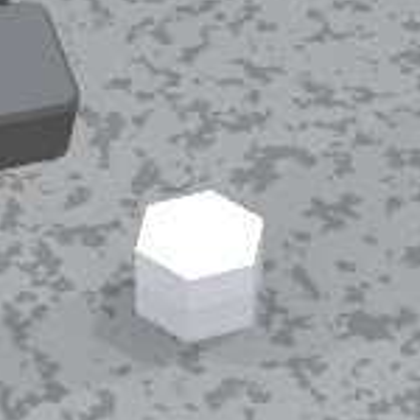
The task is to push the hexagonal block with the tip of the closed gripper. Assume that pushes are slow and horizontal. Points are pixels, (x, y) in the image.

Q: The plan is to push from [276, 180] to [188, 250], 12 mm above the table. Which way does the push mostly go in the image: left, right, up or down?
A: left

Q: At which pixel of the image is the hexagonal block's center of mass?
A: [199, 266]

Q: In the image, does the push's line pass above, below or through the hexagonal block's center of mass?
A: Above it

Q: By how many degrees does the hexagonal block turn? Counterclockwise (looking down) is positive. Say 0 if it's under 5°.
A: 37
